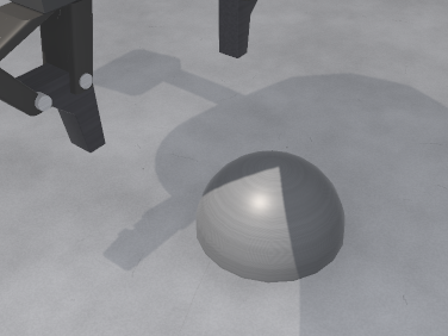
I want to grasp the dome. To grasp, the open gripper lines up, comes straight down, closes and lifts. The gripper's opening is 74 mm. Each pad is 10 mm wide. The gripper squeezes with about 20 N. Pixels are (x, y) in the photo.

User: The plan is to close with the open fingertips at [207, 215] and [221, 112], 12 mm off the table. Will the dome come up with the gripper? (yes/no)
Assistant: no
